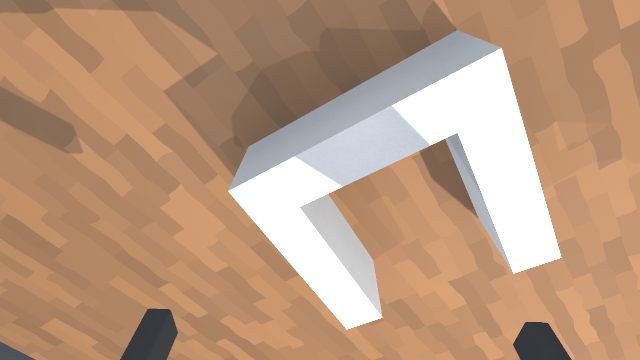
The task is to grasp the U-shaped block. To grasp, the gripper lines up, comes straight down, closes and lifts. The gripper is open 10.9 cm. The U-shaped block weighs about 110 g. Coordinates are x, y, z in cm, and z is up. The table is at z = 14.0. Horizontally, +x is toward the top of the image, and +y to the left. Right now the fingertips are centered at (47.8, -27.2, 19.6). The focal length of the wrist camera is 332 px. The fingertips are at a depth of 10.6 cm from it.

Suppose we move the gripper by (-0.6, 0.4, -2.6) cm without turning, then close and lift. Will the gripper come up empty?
No

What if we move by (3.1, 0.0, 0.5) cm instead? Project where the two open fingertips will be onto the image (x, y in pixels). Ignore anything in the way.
(140, 263) and (564, 278)

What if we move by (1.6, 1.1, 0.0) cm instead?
(127, 286) and (497, 299)

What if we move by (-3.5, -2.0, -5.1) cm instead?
(269, 275) and (485, 283)
